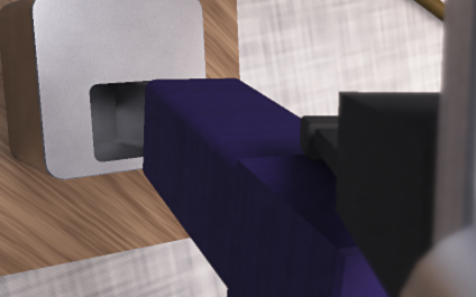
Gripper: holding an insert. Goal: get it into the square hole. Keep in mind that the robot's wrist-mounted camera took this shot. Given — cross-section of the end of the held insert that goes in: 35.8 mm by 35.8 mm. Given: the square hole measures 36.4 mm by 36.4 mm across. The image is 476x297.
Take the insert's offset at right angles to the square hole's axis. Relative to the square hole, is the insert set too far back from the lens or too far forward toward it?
Too far forward toward the lens, 12.8 mm.

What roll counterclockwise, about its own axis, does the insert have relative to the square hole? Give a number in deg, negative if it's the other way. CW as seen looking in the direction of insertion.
-1

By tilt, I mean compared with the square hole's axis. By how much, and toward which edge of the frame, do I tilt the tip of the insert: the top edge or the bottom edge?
14° toward the bottom edge

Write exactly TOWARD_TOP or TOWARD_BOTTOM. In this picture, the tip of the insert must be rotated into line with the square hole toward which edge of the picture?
TOWARD_BOTTOM

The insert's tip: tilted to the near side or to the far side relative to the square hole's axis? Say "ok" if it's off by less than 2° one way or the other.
far side
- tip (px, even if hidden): [192, 127]
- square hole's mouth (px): [129, 120]
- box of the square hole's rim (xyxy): [88, 79, 166, 163]
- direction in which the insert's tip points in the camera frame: [-0.41, -0.33, 0.85]
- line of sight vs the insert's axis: 26°
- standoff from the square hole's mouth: 89.7 mm
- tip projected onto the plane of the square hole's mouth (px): [104, 112]
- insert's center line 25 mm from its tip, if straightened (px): [227, 133]
